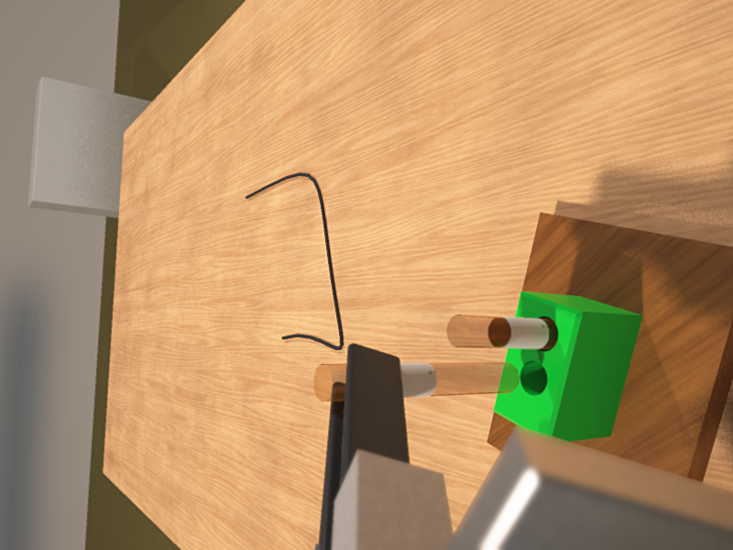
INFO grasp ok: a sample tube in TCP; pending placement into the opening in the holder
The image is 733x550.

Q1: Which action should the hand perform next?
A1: It's lined up and straight, so push it straight in.
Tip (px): (508, 377)
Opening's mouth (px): (533, 378)
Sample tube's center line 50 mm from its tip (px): (387, 380)
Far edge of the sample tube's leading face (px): (498, 377)
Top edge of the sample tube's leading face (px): (508, 363)
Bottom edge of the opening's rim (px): (534, 395)
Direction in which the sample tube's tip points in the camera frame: [0.83, 0.07, 0.56]
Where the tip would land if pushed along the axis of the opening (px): (532, 376)
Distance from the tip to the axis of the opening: 0 mm
